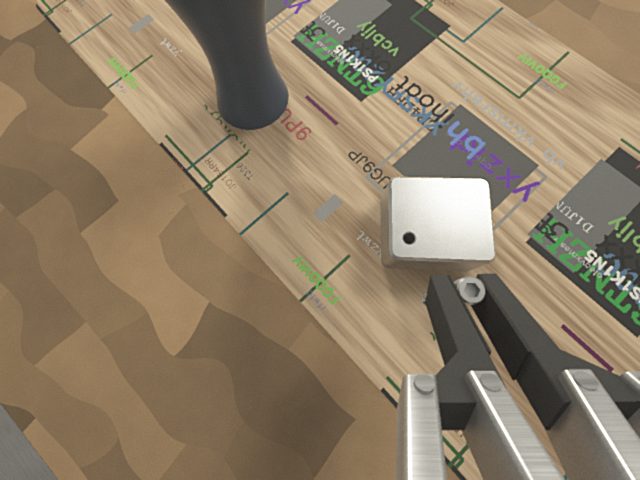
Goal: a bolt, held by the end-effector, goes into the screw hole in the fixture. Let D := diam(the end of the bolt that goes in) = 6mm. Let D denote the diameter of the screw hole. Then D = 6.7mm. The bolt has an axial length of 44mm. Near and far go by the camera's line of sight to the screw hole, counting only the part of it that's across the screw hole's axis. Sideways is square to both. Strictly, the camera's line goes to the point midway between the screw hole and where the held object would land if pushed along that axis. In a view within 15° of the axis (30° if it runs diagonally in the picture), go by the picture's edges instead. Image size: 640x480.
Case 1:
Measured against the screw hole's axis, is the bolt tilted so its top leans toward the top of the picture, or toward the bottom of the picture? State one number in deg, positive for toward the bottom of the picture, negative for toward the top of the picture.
0
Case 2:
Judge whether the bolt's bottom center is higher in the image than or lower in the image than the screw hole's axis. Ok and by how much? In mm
lower, 31.1 mm
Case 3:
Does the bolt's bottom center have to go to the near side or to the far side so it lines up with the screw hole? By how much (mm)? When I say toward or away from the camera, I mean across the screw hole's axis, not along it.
far side, 19.5 mm
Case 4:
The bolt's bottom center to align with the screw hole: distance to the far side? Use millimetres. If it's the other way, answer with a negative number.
19.5
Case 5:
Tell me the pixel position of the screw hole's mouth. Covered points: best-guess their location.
(409, 238)
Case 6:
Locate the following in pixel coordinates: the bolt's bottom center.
(428, 300)
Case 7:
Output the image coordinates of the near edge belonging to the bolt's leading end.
(423, 303)
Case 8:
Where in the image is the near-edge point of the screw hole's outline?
(404, 241)
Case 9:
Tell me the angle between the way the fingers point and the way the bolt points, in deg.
49°
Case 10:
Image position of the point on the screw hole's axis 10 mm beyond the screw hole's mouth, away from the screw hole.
(414, 233)
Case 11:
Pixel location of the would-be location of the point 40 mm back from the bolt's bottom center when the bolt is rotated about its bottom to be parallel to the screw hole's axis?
(466, 291)
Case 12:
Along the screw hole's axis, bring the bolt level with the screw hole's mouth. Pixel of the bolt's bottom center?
(413, 303)
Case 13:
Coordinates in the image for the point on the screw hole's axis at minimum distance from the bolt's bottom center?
(422, 224)
